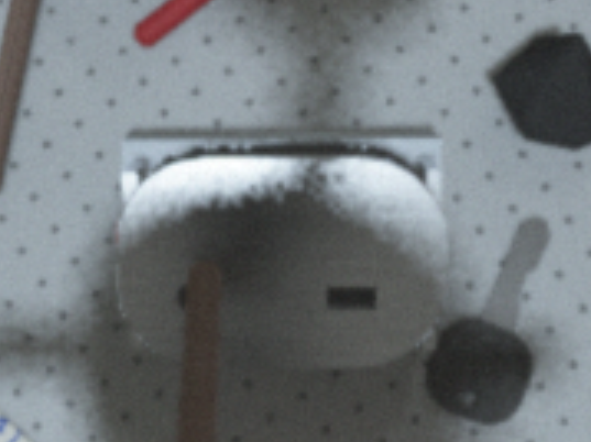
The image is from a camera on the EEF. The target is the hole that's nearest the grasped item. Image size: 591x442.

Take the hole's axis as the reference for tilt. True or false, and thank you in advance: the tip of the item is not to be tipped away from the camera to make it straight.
False
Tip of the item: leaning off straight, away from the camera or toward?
Toward
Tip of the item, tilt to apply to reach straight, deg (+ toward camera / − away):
-17°
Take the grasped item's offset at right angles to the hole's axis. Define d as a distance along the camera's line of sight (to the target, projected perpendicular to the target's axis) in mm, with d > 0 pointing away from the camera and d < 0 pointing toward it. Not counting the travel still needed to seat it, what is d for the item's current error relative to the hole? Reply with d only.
-6.4
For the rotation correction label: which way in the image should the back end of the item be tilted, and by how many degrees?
Left, 7°
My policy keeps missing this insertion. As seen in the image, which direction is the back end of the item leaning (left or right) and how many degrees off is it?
Right, 7 degrees
